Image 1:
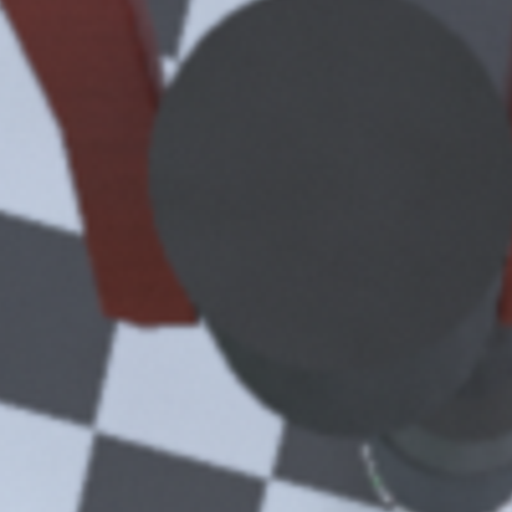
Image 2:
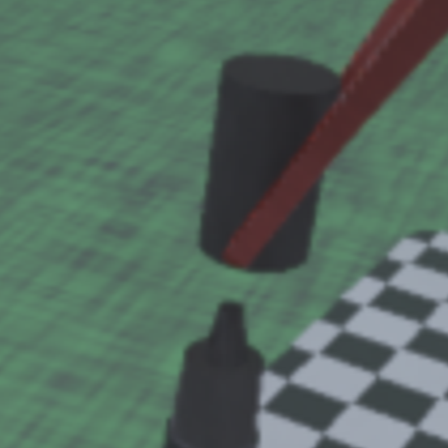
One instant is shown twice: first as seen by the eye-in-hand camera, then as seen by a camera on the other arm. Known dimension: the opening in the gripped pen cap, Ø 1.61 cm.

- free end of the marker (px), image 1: x=473, y=321
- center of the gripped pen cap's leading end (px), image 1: x=349, y=287
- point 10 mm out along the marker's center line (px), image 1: x=478, y=295
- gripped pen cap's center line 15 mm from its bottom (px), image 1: x=343, y=240
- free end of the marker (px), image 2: x=232, y=307
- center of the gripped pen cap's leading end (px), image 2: x=253, y=248
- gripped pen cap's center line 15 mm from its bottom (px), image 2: x=266, y=164
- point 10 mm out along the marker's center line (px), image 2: x=240, y=252
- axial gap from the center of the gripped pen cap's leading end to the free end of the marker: 7.2 mm
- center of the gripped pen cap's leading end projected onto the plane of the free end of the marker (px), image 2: x=246, y=287
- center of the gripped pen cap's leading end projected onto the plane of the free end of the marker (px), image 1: x=352, y=307
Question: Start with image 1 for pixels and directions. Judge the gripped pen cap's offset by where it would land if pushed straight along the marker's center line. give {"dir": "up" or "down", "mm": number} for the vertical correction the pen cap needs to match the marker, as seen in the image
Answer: {"dir": "down", "mm": 0.8}
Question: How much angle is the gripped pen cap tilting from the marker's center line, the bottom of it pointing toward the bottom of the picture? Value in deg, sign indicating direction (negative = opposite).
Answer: 0
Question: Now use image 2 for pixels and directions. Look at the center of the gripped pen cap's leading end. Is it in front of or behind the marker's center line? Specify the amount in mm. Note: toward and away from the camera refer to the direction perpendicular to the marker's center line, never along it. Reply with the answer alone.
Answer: behind, 7.9 mm
